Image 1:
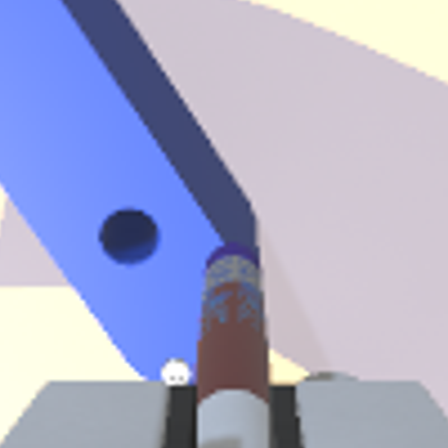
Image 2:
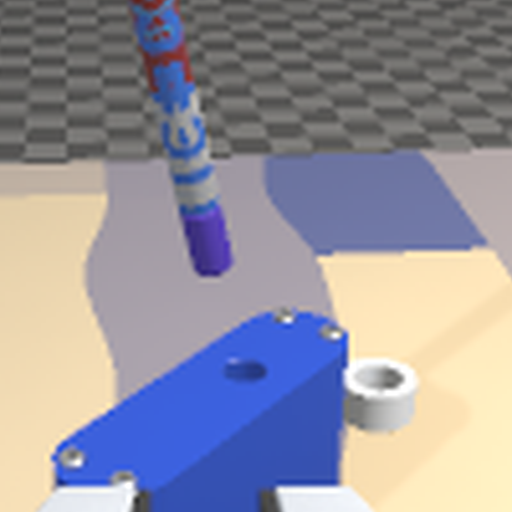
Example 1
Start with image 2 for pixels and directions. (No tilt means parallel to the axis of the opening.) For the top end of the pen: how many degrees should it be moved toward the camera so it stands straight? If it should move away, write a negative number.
-6°
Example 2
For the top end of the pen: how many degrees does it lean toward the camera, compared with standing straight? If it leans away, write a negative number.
+6°
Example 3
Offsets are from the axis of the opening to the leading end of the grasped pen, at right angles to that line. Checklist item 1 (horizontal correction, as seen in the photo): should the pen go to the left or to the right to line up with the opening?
Right
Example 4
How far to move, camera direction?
13 mm toward the camera.
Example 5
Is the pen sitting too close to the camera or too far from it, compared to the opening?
Too far
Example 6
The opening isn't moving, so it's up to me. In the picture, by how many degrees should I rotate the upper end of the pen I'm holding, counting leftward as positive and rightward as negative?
-12°
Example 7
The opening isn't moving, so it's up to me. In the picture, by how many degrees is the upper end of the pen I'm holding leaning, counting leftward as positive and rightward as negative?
12°
